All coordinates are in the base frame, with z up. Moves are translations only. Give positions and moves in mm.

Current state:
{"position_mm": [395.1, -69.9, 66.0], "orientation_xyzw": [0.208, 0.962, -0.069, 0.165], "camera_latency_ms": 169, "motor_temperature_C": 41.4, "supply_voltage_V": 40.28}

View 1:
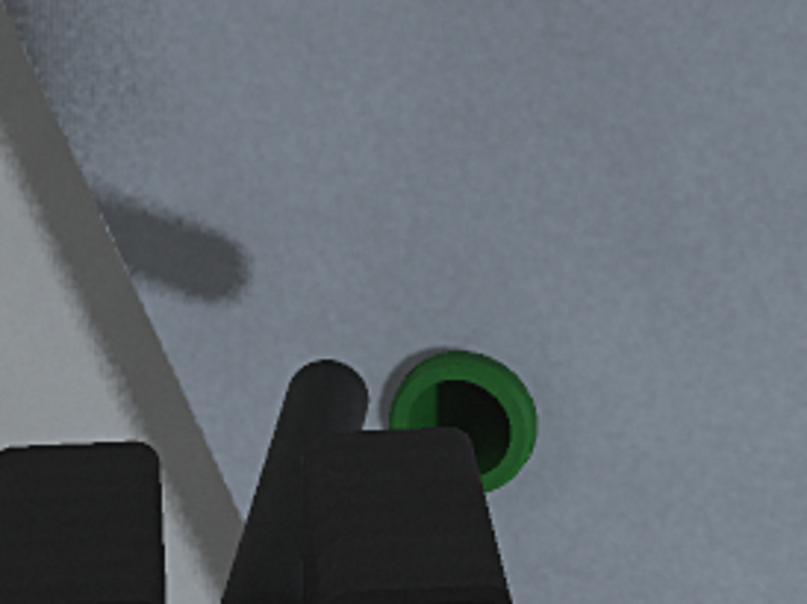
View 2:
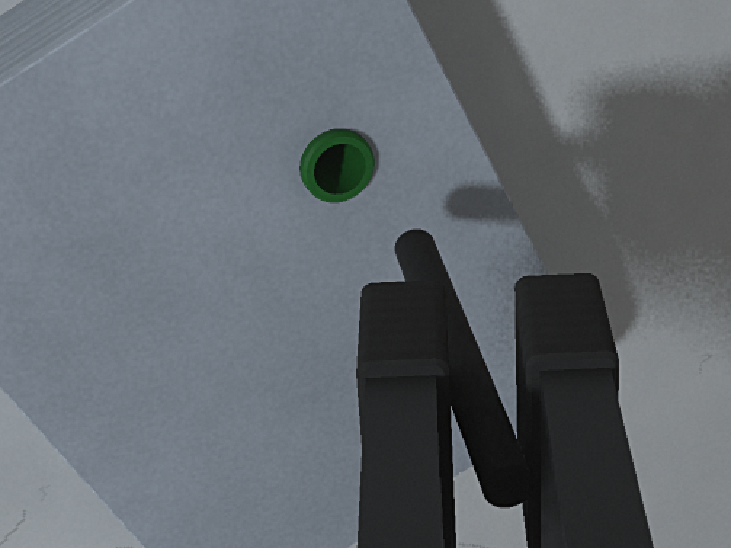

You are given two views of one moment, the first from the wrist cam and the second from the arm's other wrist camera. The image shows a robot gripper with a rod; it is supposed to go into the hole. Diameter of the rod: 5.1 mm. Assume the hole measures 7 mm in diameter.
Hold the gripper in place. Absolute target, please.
[395.1, -69.9, 66.0]
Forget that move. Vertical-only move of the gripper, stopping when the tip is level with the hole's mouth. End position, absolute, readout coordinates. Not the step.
[395.1, -69.9, 54.3]
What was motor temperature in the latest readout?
41.4 C
